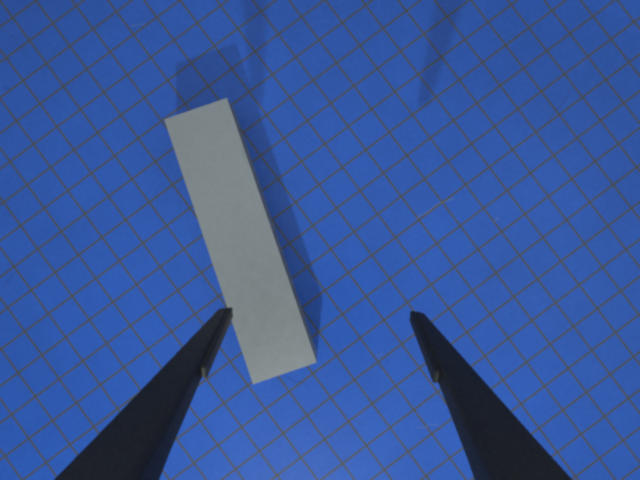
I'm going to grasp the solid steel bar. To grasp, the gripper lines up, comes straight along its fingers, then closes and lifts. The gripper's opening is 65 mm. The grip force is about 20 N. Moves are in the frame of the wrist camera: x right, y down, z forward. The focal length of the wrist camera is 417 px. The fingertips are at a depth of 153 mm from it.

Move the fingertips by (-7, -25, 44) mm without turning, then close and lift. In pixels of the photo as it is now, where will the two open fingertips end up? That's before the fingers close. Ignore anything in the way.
(236, 243) and (374, 246)

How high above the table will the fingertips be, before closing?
8 mm

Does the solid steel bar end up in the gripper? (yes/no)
no
